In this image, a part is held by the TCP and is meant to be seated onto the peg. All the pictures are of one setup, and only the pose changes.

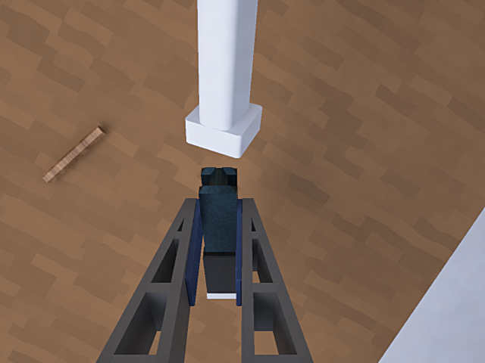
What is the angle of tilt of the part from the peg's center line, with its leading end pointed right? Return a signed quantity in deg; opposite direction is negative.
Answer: -4
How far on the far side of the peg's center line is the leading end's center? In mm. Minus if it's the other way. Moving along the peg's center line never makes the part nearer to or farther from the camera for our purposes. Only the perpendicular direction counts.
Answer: 1.6
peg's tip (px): [218, 176]
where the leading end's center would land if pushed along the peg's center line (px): [225, 173]

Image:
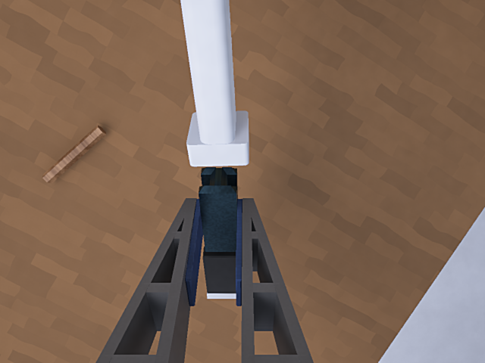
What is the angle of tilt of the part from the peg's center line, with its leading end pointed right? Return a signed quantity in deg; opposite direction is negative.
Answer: 2
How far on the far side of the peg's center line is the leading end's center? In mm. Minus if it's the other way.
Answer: 0.4
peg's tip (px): [218, 176]
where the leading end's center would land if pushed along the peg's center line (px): [222, 175]

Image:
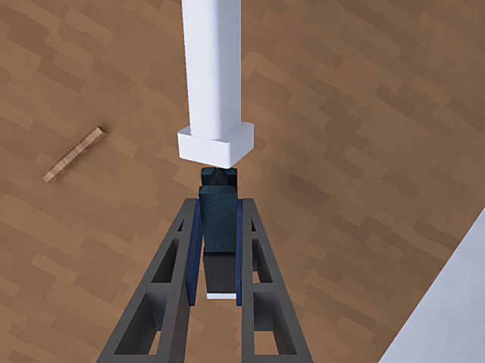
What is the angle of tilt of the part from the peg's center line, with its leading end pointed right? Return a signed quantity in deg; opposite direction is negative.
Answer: -2
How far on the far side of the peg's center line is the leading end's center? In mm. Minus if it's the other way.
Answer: -0.4
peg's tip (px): [218, 176]
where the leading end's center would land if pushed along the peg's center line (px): [219, 177]

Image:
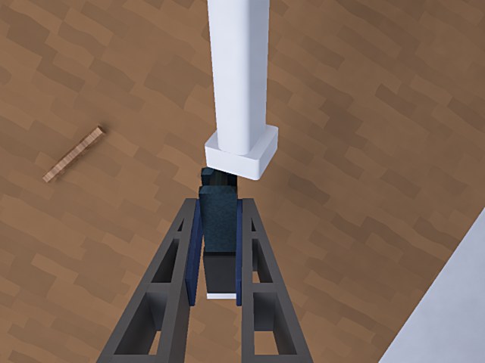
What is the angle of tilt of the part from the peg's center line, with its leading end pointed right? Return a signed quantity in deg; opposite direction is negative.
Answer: 1
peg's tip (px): [218, 176]
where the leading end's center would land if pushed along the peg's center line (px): [242, 176]

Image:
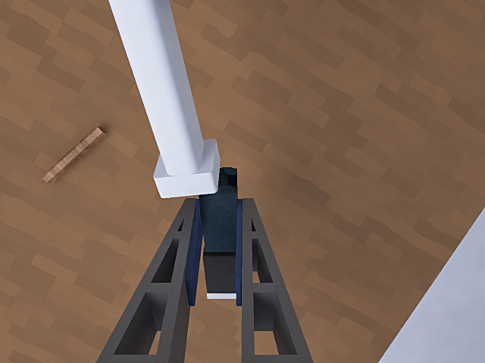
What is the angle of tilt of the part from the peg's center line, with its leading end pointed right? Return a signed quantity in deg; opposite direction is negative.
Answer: 7
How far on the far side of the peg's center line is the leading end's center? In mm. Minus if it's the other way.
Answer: -3.6
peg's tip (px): [218, 176]
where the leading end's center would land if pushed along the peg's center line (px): [192, 185]

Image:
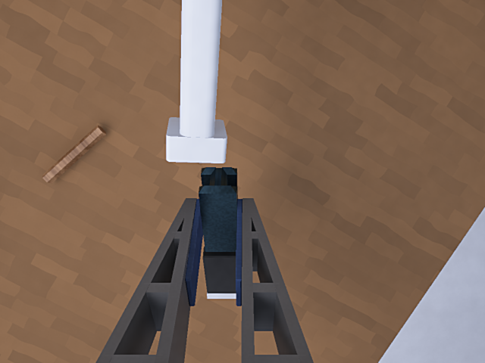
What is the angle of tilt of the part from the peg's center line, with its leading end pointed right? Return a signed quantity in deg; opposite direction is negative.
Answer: -7
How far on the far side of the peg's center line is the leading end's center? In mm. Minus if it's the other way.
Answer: 2.3
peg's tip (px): [218, 176]
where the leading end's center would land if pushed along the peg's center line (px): [198, 174]

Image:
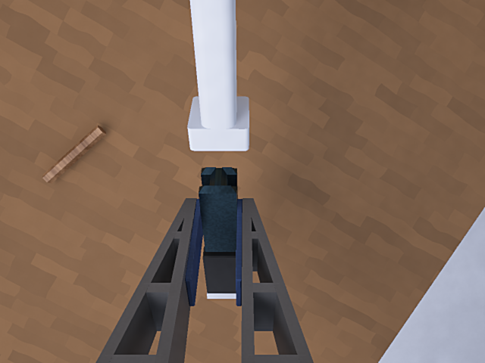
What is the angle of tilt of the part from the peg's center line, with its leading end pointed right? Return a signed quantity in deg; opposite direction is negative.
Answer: 0
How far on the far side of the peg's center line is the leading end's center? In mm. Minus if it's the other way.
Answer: 3.9
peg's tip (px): [218, 176]
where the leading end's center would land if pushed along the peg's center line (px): [222, 169]

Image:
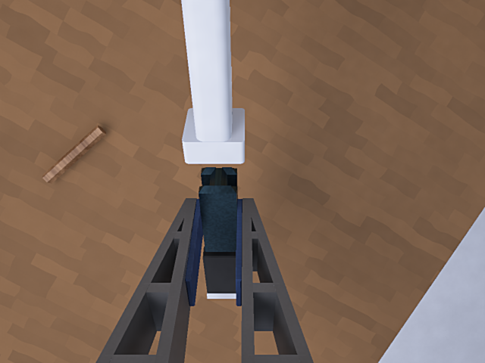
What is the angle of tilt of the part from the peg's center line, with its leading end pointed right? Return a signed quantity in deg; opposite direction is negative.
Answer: 0
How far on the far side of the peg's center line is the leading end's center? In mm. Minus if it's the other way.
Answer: 0.0
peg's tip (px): [218, 176]
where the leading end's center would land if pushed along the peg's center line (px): [218, 176]
